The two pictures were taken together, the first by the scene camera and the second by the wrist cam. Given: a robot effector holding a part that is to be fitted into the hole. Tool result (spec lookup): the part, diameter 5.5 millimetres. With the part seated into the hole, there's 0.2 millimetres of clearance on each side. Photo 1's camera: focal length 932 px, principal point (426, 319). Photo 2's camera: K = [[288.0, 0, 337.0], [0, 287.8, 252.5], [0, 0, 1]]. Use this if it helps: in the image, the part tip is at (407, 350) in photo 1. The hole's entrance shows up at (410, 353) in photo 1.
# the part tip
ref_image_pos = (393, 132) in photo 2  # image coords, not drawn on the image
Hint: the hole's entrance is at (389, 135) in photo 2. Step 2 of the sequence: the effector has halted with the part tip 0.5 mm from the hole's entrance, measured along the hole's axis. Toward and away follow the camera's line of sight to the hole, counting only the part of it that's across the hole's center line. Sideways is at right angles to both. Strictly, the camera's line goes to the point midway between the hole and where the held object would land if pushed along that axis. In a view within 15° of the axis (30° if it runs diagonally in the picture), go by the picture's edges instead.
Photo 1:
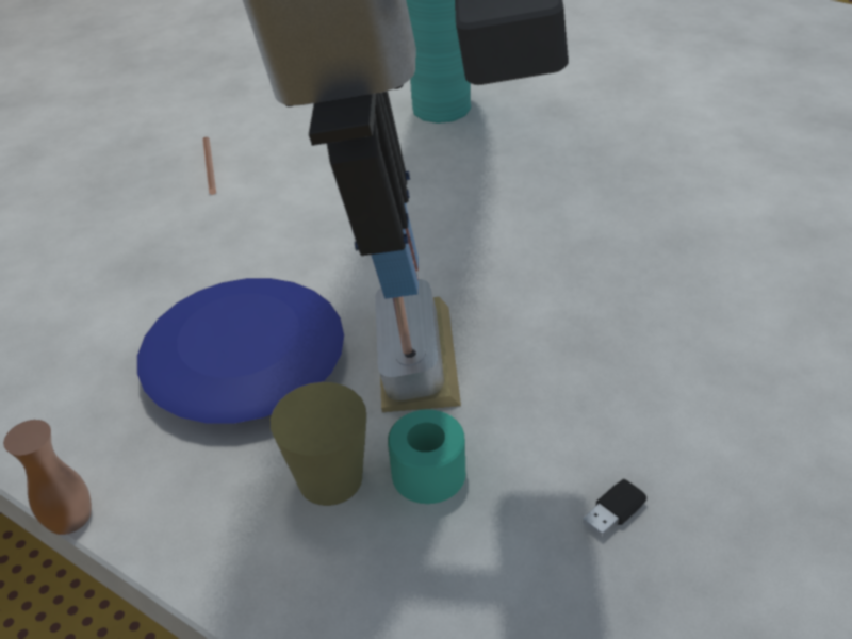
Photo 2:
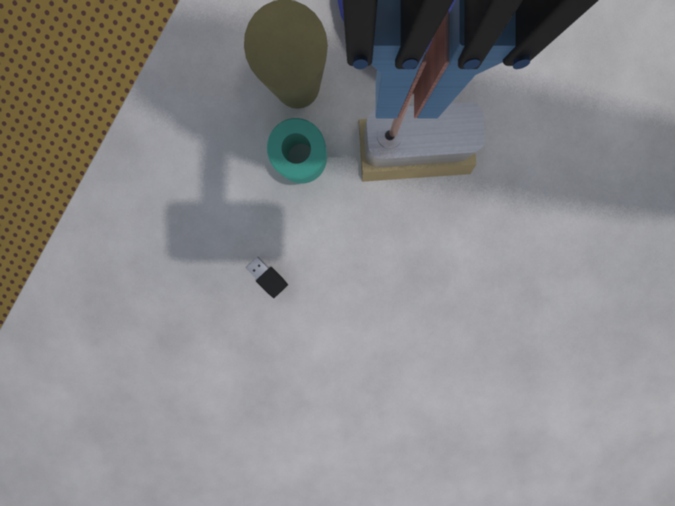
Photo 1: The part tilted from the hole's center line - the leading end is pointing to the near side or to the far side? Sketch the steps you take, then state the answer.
If it were straight, the part would be seen about 46° from end-on
It's seen about 41° from end-on
Its back end leans 46 - 41 = 5° to the near side, so its leading end points to the far side
So: far side
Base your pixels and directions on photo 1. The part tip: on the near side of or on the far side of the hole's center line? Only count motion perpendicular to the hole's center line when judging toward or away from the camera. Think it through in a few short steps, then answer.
Photo 1: leading end at (407, 350), hole at (410, 353)
Photo 2: leading end at (393, 132), hole at (389, 135)
Let g be the gap along the axis, d the offset away from photo 1's camera, and s the offset to the right in photo 1
s ≈ -1.2 mm
In photo 1 it looks 2.2 mm out along the axis: 0.72 g + 0.7 d = 2.2
In photo 2 it looks 1.4 mm across the axis (right is positive): 0.81 d + 0.59 s = 1.4
Solving: g = 0.5 mm, d = 2.6 mm
So: far side
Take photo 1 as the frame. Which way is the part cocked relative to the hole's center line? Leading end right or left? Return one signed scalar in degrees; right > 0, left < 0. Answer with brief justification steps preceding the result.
Leading end at (407, 350)
30 mm back along its center line: (400, 312)
If it were straight, that would be at (395, 309)
The difference has a component of 3.7 px right
At about 1.94 px/mm, that's 3.7 / 1.94 = 1.9 mm
Its back end leans asin(1.9 / 30) = 4° that way, so its leading end points left
So: -4
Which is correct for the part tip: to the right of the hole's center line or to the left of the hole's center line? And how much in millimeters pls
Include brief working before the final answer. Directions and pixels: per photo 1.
Leading end at (407, 350), hole at (410, 353)
Gap along the axis ≈ 0.5 mm
Pushed straight in, it lands at (407, 350)
Its miss has a component of 2.2 px left
Scale that way ≈ 1.86 px/mm
Offset = 2.2 / 1.86 = 1.2 mm
So: left, 1.2 mm
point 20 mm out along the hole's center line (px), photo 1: (403, 327)
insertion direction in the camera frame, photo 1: [0.18, 0.71, 0.67]
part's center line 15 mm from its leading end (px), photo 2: (396, 123)
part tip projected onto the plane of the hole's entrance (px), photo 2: (393, 132)
